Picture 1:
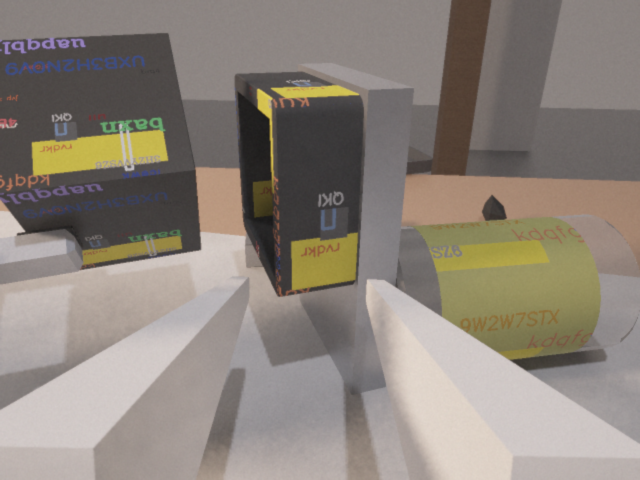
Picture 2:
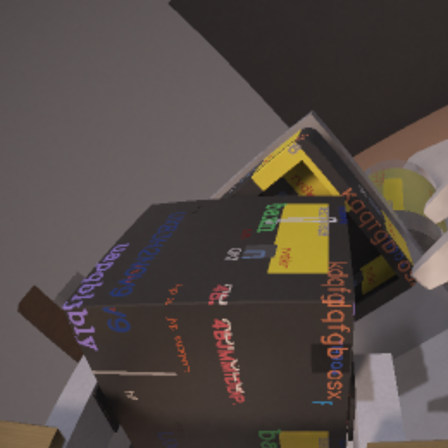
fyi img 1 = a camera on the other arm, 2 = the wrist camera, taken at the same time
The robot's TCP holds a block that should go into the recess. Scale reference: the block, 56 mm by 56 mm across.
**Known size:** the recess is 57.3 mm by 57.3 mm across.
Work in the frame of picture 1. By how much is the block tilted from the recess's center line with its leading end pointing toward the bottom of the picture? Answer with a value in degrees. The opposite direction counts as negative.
-2
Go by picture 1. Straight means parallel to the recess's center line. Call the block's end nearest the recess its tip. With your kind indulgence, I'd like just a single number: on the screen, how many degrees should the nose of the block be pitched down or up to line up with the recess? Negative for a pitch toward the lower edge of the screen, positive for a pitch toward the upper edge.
-2°
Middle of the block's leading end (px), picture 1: (186, 149)
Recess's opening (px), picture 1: (254, 178)
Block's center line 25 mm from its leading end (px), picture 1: (114, 157)
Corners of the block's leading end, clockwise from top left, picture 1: (168, 32), (195, 169), (201, 250), (180, 136)
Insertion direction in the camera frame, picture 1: [0.95, -0.13, 0.29]
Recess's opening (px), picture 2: (292, 266)
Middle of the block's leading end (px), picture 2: (252, 280)
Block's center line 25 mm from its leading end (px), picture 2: (238, 330)
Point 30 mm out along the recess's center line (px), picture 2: (283, 311)
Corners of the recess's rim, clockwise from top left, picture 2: (188, 257), (302, 159), (399, 278), (287, 349)
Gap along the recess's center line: 24.3 mm
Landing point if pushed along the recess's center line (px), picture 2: (264, 247)
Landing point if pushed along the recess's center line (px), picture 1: (251, 145)
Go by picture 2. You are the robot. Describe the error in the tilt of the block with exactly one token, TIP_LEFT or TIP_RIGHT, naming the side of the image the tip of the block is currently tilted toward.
TIP_LEFT
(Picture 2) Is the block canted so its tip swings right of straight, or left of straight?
Left
